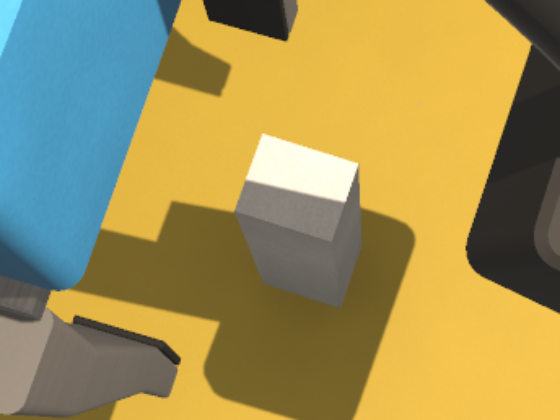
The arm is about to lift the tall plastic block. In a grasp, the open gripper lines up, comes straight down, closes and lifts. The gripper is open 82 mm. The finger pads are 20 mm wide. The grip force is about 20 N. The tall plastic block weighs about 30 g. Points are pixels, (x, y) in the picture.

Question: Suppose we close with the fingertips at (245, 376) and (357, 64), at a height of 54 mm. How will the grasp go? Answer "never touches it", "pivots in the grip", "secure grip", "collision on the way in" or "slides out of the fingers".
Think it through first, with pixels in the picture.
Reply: Way in: clear.
The fingers overlap it by 23 mm from their tips.
Width at the pads: 18 mm
Once gripped, the pads press on it head-on.
Weight: about 30 g
Center of mass: (305, 230), 0 mm horizontally from the middle of where it's gripped
The pads can hold that.
Answer: secure grip
